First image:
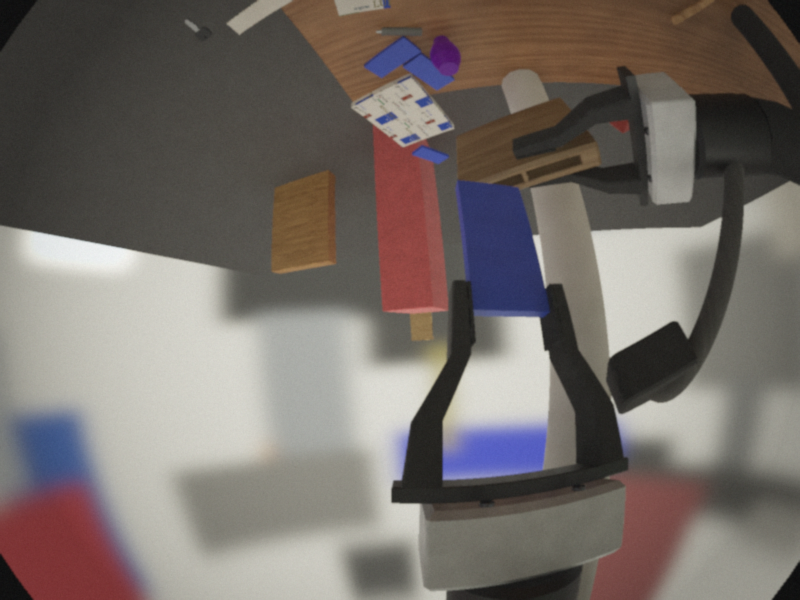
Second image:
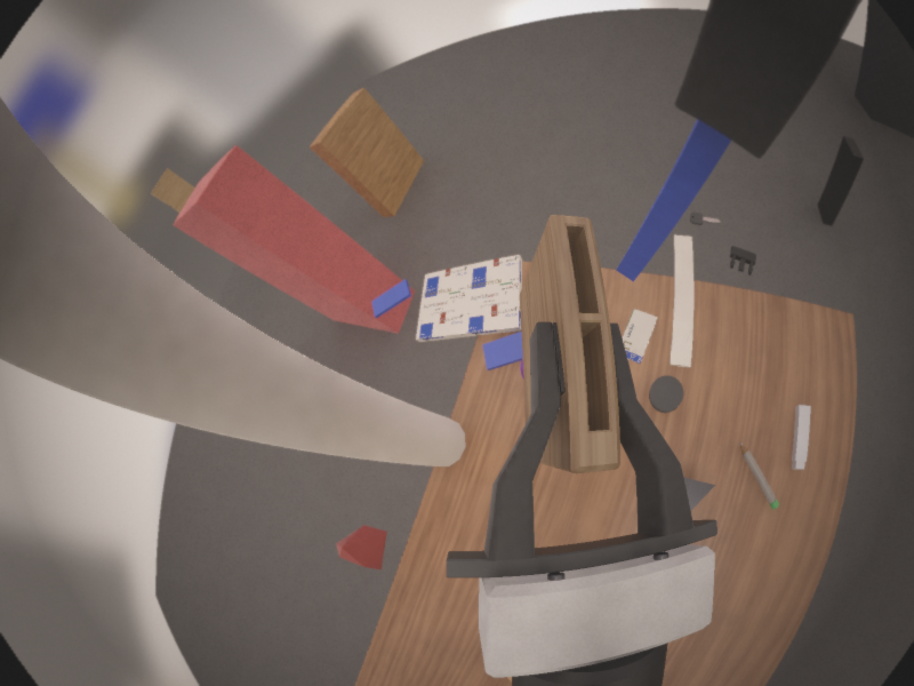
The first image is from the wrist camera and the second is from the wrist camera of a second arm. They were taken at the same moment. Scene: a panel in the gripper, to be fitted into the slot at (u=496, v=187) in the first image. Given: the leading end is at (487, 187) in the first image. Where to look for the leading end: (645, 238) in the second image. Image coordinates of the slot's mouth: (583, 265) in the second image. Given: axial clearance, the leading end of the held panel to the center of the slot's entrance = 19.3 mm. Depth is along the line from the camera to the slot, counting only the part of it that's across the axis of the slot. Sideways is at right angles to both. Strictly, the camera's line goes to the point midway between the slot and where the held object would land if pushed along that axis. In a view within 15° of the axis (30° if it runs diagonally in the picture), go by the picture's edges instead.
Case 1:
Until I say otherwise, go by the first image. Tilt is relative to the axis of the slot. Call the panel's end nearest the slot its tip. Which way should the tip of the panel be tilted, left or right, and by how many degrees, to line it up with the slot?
Right, 3 degrees

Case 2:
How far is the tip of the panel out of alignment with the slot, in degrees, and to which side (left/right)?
3 degrees, left

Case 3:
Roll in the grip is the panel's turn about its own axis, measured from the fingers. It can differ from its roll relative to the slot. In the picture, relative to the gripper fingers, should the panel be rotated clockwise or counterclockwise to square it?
It should be rotated counterclockwise.

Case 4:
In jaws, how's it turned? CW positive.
+2°

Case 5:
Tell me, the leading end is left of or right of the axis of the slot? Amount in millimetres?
Left, 5.4 mm

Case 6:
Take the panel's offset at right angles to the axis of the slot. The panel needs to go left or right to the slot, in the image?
Right

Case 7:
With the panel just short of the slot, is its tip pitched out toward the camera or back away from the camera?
Out toward the camera

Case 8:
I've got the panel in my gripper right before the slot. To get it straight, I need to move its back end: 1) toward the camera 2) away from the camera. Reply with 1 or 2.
1

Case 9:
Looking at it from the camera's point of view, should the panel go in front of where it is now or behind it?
behind

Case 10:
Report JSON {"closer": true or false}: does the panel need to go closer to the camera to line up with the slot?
{"closer": false}

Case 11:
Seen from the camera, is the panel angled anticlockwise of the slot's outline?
No

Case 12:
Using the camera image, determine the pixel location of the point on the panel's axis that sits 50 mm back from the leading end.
(503, 263)

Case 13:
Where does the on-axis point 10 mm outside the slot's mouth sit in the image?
(498, 197)

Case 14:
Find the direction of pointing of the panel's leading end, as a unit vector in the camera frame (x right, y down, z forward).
[0.02, -0.91, 0.42]

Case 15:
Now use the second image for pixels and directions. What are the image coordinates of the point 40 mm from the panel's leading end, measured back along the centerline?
(696, 154)

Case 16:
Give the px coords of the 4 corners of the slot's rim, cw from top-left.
(566, 224), (584, 226), (599, 312), (580, 312)

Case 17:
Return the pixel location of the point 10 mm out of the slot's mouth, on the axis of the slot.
(592, 251)

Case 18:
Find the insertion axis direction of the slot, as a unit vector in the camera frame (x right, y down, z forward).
[0.00, 0.27, 0.96]

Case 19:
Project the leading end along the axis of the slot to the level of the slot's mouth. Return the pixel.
(622, 266)

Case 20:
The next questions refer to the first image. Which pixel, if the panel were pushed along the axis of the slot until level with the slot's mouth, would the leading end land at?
(484, 168)

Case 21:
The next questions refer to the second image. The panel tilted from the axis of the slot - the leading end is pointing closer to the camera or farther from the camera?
Farther

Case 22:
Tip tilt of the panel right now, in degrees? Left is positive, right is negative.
-5°
